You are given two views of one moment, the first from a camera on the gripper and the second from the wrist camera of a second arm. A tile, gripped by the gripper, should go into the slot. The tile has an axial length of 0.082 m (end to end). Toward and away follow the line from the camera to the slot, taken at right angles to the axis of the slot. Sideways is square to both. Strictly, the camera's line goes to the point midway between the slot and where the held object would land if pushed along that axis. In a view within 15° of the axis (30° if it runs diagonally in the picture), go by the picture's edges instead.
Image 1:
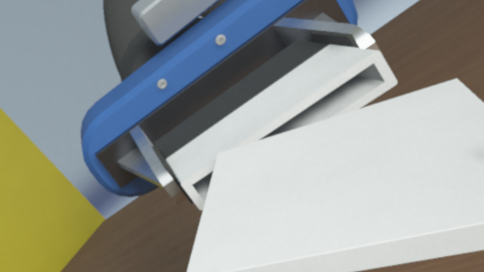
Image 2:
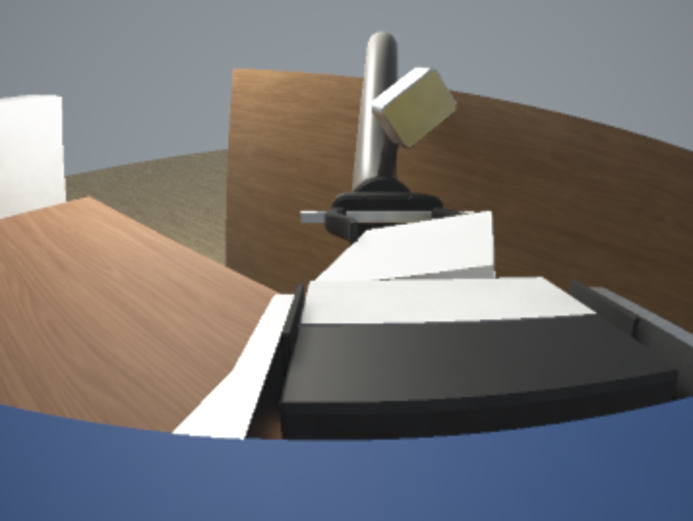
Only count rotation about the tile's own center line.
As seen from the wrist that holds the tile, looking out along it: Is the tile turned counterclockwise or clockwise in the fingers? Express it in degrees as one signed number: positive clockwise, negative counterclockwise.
13.8
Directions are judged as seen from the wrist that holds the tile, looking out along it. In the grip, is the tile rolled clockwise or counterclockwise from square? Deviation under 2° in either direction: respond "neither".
Clockwise
